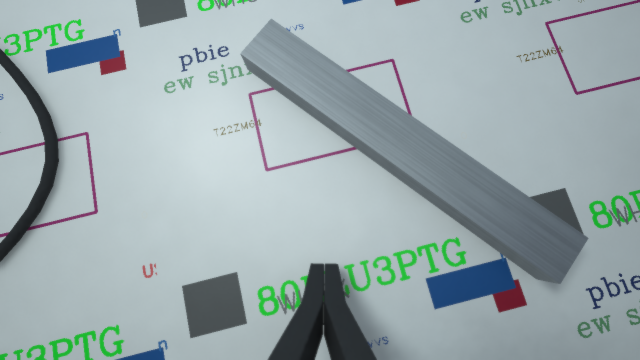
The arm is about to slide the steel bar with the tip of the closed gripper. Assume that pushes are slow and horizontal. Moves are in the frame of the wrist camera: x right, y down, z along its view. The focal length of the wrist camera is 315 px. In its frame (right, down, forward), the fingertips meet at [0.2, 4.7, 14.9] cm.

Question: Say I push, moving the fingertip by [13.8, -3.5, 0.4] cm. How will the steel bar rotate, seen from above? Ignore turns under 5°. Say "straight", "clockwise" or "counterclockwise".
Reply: counterclockwise

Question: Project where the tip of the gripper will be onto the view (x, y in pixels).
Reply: [607, 205]
